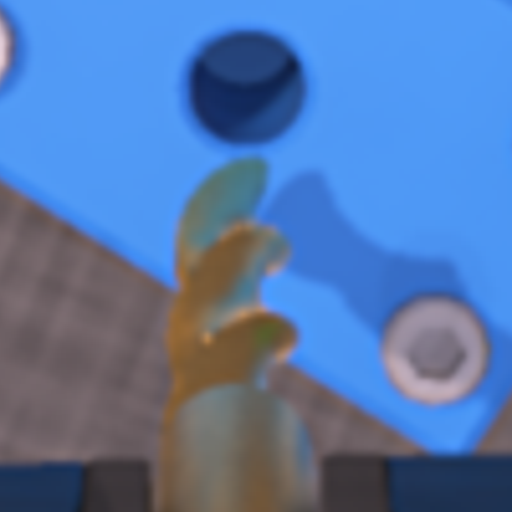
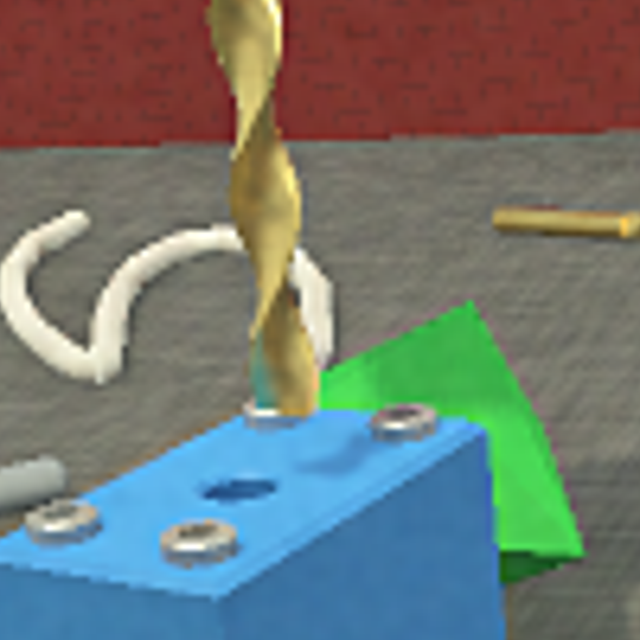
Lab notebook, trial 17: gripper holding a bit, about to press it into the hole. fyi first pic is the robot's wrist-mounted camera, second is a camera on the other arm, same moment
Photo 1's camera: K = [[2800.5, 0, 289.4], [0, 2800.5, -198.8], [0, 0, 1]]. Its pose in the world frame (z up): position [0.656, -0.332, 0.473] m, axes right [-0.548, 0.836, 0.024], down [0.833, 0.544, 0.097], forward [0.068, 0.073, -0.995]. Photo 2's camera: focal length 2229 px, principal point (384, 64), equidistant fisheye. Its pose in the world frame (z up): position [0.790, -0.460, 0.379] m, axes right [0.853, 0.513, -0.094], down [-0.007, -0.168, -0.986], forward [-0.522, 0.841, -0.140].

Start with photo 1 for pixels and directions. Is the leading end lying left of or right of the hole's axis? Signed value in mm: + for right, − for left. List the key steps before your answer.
Leading end at (231, 202), hole at (247, 90)
Gap along the axis ≈ 6.7 mm
Pushed straight in, it lands at (231, 173)
Its miss has a component of 16.5 px left
Scale that way ≈ 17.79 px/mm
Offset = 16.5 / 17.79 = 0.9 mm
Final answer: -0.9

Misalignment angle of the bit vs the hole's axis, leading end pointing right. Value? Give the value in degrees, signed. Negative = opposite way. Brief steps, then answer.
Leading end at (231, 202)
30 mm back along its center line: (234, 367)
If it were straight, that would be at (234, 367)
The difference has a component of 0.0 px left
At about 23.13 px/mm, that's 0.0 / 23.13 = 0.0 mm
Its tail end leans asin(0.0 / 30) = 0° that way
Final answer: 0

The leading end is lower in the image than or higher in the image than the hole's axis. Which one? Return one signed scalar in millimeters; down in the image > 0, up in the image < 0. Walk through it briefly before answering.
Leading end at (231, 202), hole at (247, 90)
Gap along the axis ≈ 6.7 mm
Pushed straight in, it lands at (231, 173)
Its miss has a component of 82.8 px down in the image
Scale that way ≈ 17.5 px/mm
Offset = 82.8 / 17.5 = 4.7 mm
Final answer: 4.7
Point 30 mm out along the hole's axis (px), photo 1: (253, 222)
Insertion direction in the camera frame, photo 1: [-0.02, -0.10, 0.99]
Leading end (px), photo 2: (286, 409)
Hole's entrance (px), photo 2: (240, 485)
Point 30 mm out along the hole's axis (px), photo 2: (201, 144)
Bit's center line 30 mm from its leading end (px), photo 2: (249, 60)
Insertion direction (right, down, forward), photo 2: [0.09, 0.99, 0.14]
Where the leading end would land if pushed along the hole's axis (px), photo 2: (295, 484)
